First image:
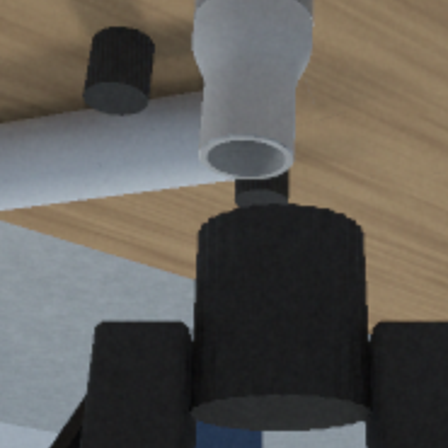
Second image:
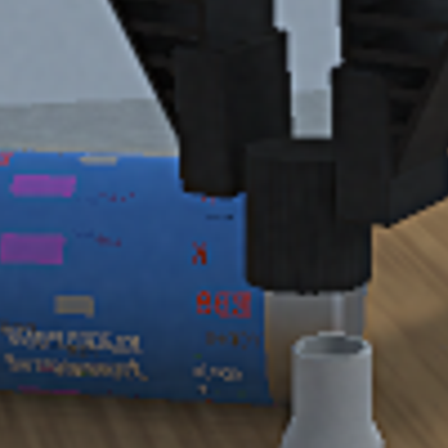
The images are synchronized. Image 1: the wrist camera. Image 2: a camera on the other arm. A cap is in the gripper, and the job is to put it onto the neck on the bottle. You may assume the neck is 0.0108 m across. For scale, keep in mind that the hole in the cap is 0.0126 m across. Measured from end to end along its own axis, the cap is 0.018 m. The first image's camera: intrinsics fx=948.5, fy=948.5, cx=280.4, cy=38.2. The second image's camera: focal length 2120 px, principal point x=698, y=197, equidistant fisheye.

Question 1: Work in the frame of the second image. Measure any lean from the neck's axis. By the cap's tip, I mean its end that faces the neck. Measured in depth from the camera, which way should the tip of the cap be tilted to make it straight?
Away from the camera
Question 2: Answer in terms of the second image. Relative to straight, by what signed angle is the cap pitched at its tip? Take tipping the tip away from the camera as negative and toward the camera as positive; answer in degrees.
+3°
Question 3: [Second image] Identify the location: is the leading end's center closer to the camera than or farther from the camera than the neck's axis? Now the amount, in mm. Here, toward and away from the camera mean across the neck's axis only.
2.2 mm farther
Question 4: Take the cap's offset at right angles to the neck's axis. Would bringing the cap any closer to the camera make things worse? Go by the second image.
No
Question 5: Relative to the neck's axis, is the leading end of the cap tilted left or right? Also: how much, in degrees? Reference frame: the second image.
0°
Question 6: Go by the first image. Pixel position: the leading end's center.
x=280, y=235
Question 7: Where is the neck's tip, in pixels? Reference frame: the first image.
x=246, y=159
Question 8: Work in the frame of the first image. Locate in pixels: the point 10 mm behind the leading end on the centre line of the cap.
x=280, y=330
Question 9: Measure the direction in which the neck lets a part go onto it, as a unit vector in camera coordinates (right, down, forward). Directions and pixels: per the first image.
[0.03, -0.82, 0.57]
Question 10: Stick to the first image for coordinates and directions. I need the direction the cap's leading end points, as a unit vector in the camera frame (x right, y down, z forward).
[0.00, -0.85, 0.53]
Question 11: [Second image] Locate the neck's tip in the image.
x=332, y=346
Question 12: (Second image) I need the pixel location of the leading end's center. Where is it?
x=307, y=278
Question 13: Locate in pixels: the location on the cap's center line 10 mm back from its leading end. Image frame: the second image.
x=307, y=207
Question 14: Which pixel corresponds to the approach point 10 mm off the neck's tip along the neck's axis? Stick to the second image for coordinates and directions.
x=332, y=277
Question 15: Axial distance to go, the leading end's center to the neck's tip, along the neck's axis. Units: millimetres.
9.1 mm
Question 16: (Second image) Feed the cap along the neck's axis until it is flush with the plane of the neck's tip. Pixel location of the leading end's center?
x=307, y=340
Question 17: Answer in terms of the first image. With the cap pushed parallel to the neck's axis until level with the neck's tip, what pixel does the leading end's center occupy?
x=282, y=158
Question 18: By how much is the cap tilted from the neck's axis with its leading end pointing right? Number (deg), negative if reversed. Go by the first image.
-2
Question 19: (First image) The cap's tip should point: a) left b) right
b
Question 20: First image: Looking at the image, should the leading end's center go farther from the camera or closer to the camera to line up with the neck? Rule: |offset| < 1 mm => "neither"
neither
